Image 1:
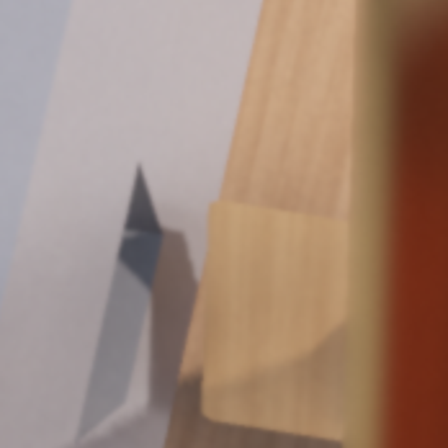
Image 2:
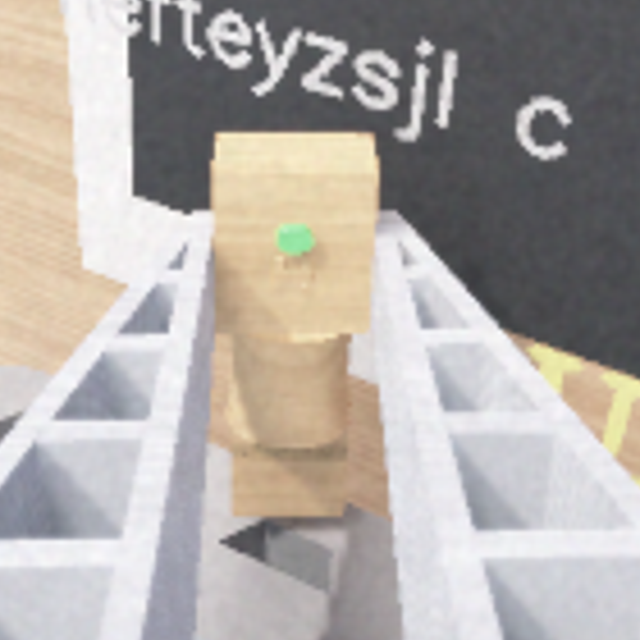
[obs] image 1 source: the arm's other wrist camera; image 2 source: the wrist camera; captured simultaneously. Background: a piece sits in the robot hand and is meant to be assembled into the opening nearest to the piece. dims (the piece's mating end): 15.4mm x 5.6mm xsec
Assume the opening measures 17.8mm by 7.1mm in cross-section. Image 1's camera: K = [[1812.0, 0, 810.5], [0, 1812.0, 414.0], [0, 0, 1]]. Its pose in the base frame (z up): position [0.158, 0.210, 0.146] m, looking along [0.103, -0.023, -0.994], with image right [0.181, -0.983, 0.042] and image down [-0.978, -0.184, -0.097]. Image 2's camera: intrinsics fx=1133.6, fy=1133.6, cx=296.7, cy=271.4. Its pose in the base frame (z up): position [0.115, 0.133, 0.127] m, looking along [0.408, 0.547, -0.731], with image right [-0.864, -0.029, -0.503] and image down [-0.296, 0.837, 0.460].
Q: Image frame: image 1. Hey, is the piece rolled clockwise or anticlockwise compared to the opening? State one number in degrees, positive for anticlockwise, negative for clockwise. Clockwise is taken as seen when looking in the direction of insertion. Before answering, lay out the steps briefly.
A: Across its tip, its midline runs from (214, 390) to (221, 194)
Matched to the opening, that would run from (197, 400) to (237, 191)
So it's rolled about 31° anticlockwise
=> 31
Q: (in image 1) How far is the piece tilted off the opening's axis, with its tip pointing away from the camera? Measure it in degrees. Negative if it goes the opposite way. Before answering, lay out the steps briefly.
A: If it were straight, the piece would be seen about 73° from end-on
It's seen about 75° from end-on
Its rear end leans 75 - 73 = 2° further from the camera, so its tip points nearer to the camera
=> -2
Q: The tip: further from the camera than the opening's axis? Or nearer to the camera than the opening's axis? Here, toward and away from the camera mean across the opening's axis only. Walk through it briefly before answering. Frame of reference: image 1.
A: Image 1: tip at (217, 295), opening at (126, 309)
Image 2: tip at (287, 502), opening at (285, 550)
Let g be the gap along the axis, d the offset away from image 1's camera, and s the offset downward in image 1
s ≈ -2.0 mm
In image 1 it looks 5.3 mm out along the axis: 0.94 g + 0.34 d = 5.3
In image 2 it looks 6.5 mm out along the axis: 0.68 g + 0.67 d - 0.29 s = 6.5
Solving: g = 3.9 mm, d = 4.9 mm
=> Further
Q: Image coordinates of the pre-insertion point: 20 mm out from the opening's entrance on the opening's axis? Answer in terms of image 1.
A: (441, 368)
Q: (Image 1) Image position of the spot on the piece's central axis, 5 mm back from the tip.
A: (294, 307)
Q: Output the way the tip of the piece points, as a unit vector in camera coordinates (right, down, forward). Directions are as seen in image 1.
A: [-0.99, -0.16, -0.06]
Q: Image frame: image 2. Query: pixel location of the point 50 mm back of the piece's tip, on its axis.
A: (294, 179)
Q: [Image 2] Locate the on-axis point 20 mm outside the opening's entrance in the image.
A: (288, 440)
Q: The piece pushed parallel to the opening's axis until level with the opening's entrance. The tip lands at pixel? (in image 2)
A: (286, 523)
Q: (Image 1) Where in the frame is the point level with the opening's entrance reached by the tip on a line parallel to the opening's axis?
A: (157, 284)
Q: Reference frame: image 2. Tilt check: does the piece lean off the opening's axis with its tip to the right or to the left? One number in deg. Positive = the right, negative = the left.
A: 0
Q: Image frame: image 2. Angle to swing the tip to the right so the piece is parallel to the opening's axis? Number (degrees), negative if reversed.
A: 0
